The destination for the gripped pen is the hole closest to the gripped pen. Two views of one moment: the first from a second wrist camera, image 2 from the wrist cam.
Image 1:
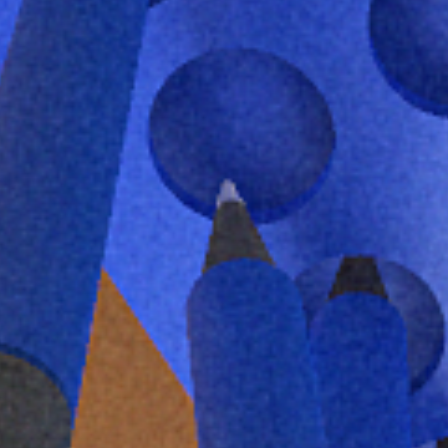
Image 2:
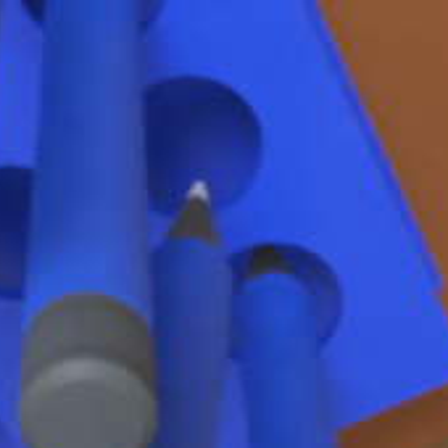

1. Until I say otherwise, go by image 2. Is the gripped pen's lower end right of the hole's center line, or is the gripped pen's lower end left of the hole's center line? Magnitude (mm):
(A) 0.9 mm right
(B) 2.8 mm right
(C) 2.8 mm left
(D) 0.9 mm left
A

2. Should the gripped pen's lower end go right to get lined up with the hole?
no

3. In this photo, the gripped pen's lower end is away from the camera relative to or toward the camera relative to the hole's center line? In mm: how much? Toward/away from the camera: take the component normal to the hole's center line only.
away, 0.2 mm

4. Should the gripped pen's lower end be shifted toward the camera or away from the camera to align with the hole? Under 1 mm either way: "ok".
ok

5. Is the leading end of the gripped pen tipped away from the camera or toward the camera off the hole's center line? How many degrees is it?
away, 1°

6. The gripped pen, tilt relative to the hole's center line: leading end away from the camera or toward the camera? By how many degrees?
away, 1°
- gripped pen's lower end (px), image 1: (227, 185)
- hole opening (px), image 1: (241, 139)
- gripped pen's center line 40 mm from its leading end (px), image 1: (258, 423)
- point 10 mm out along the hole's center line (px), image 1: (237, 188)
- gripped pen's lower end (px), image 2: (199, 185)
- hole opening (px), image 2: (188, 149)
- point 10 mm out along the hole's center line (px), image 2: (191, 186)
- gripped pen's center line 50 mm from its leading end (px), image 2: (165, 421)
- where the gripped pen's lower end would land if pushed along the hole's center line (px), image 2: (195, 149)
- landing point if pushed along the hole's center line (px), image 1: (231, 138)
